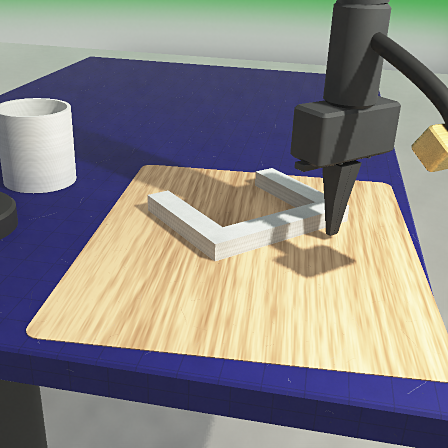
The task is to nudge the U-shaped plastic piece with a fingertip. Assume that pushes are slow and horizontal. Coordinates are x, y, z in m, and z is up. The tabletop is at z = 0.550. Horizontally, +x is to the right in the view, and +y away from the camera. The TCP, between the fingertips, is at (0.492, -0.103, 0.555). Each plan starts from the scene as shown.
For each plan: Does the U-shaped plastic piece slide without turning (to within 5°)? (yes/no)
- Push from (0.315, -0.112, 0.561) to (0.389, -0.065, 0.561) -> no
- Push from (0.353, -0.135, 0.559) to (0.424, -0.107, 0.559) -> no
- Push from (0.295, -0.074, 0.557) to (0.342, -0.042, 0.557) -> no
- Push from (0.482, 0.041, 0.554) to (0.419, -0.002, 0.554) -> no
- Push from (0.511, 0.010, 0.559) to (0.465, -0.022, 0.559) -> yes
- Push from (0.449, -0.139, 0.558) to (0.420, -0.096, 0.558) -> no
